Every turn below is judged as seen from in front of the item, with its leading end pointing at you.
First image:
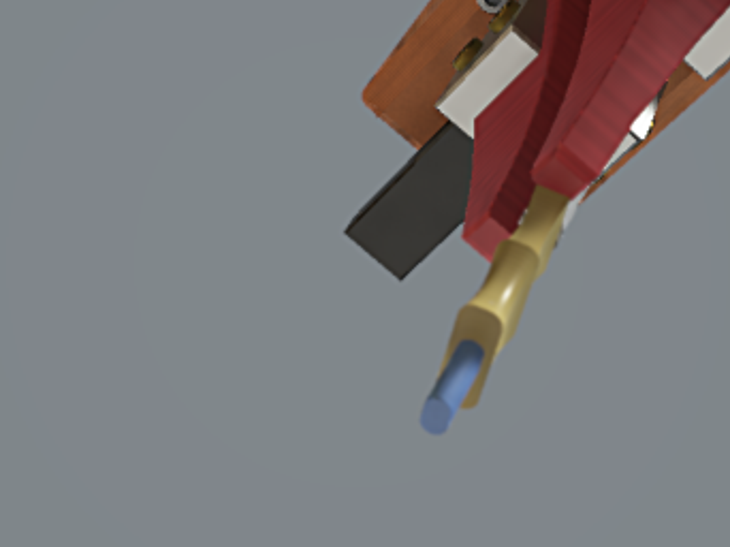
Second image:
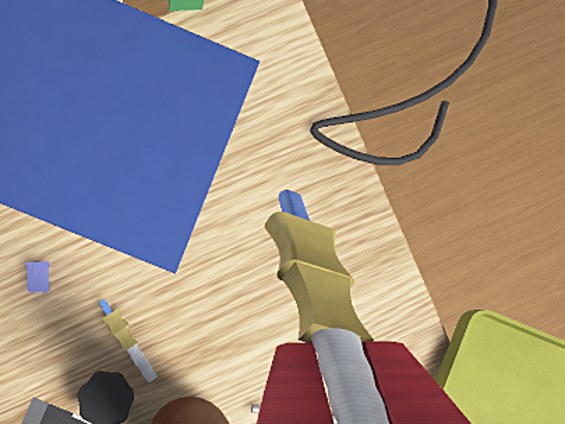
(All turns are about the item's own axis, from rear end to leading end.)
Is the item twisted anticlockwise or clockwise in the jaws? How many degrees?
24° anticlockwise
